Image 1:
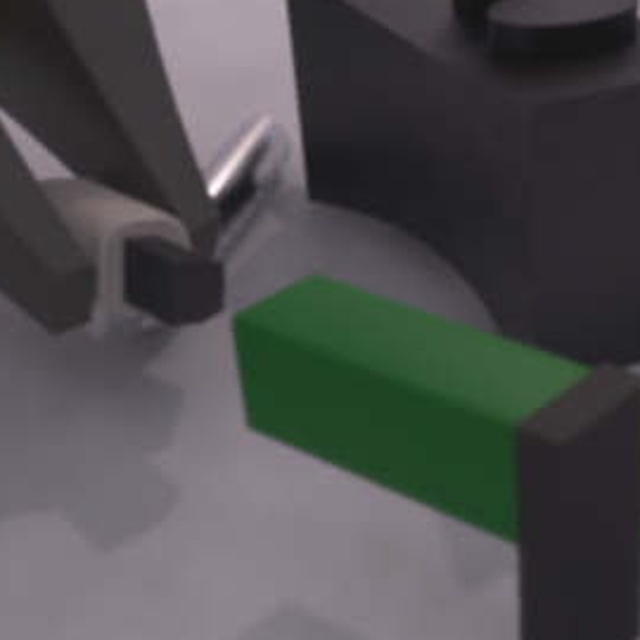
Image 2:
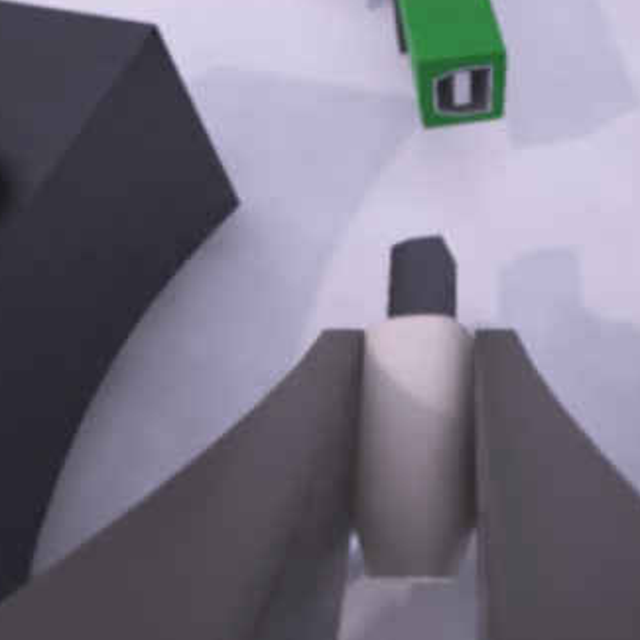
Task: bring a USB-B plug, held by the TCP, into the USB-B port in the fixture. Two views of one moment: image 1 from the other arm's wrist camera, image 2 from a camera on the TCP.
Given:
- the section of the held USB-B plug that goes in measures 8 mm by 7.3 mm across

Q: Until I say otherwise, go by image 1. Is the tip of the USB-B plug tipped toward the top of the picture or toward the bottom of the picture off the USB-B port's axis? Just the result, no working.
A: Down
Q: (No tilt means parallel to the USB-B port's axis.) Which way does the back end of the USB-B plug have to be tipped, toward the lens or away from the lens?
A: Toward the lens
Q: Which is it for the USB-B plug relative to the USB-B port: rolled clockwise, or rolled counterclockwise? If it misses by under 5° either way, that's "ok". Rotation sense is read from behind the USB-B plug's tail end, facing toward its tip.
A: Counterclockwise
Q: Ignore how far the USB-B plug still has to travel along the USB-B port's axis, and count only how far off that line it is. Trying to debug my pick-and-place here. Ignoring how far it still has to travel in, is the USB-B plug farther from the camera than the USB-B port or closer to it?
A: Farther
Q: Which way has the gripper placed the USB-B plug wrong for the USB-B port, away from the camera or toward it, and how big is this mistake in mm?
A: Away from the camera, 10 mm.
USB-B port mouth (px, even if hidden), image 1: [283, 351]
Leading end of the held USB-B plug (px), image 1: [199, 292]
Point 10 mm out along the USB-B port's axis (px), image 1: [217, 325]
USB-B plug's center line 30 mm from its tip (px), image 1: [78, 232]
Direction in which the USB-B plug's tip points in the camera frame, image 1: [0.67, 0.37, -0.65]
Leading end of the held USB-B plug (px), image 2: [423, 251]
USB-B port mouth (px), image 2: [463, 92]
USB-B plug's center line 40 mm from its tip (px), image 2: [413, 577]
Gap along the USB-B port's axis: 24 mm
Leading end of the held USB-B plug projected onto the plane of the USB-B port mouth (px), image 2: [400, 120]
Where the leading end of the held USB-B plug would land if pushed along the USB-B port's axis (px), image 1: [348, 348]
